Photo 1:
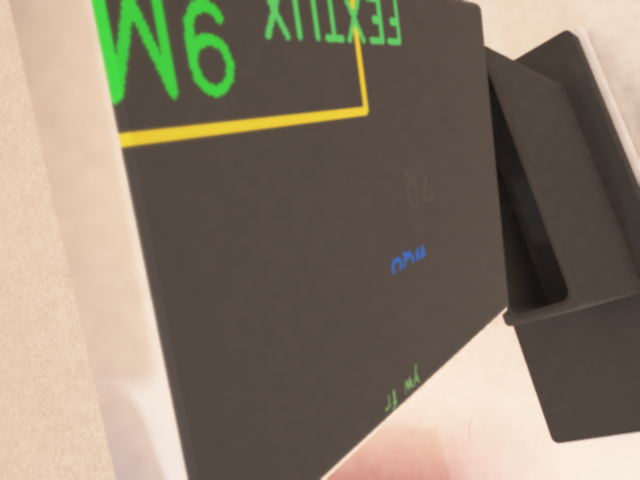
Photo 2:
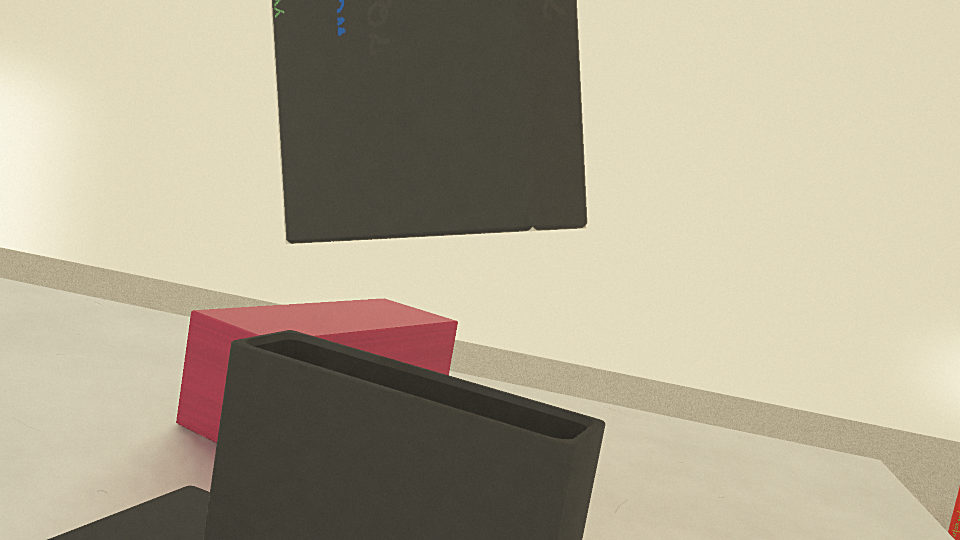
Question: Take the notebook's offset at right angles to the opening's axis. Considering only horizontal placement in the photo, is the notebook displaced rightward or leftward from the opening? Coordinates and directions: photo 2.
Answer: It's displaced leftward.

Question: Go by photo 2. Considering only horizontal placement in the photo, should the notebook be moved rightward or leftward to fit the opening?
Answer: It should be moved rightward.

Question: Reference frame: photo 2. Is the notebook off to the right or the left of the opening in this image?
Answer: The left

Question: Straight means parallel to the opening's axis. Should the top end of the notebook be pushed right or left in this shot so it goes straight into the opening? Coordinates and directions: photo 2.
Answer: Right.

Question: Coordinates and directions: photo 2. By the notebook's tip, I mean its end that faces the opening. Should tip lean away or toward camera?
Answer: away

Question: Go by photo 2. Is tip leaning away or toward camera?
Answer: toward

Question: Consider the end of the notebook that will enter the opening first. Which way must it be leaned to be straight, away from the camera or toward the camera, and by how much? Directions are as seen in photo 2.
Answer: Away from the camera, 6°

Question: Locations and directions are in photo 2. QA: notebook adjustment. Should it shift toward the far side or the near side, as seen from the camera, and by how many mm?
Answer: Far side, 7.0 mm
